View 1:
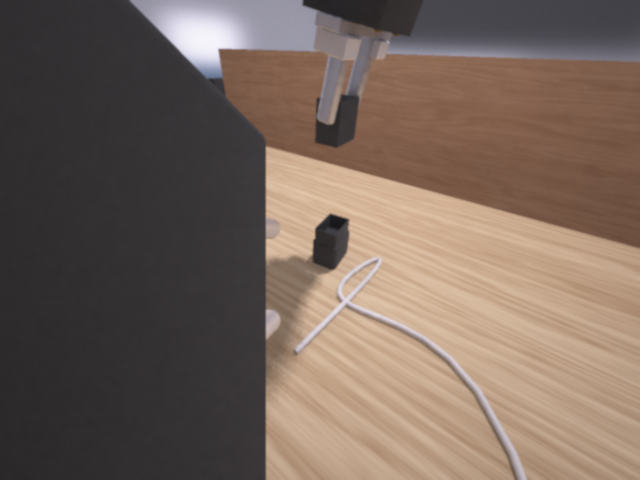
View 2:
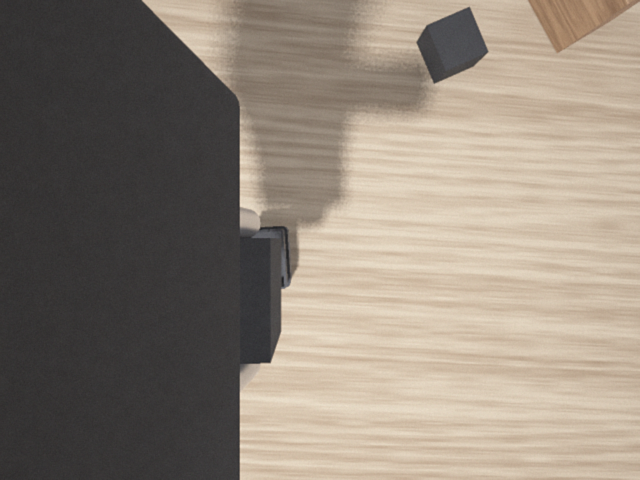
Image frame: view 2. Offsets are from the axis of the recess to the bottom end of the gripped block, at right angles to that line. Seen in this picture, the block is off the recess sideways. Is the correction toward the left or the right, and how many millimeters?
Toward the left, 4.6 mm
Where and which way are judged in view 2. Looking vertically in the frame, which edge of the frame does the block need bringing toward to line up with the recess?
The top edge
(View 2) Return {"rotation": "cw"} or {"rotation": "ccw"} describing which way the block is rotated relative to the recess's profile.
{"rotation": "cw"}
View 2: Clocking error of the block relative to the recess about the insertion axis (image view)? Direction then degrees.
CW 3.7 deg
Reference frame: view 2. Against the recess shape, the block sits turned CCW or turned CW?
CW
